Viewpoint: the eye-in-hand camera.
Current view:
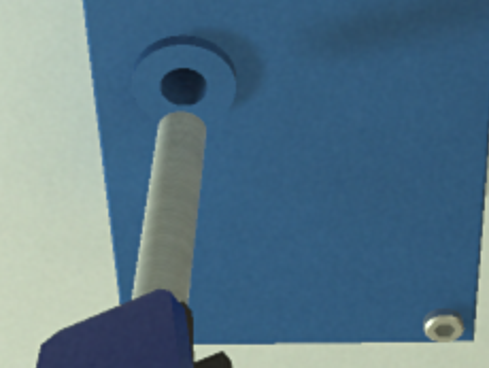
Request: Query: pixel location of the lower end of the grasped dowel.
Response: (182, 130)
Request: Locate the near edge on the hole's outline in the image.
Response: (184, 68)
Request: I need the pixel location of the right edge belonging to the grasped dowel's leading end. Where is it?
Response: (206, 132)
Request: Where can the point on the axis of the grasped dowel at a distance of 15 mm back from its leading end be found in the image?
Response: (172, 205)
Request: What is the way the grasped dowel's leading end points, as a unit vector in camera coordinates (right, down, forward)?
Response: [0.11, -0.54, 0.83]
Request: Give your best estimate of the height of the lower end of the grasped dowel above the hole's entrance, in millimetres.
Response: 9.9
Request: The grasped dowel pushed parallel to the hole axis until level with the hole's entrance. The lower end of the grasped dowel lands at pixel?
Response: (184, 86)
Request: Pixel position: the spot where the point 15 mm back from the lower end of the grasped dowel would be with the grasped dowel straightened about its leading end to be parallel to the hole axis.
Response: (179, 204)
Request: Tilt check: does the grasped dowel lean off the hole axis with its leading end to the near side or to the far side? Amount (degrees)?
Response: 1.3° to the near side
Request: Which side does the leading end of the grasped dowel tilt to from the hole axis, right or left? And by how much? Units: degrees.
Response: 3.3° right
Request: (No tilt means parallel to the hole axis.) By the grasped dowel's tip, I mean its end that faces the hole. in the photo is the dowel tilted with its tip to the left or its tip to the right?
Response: right
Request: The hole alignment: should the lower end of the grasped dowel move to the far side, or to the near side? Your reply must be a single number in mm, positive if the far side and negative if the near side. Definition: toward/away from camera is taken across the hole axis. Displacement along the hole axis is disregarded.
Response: 0.0
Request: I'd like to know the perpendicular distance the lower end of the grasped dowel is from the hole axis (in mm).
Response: 0.1
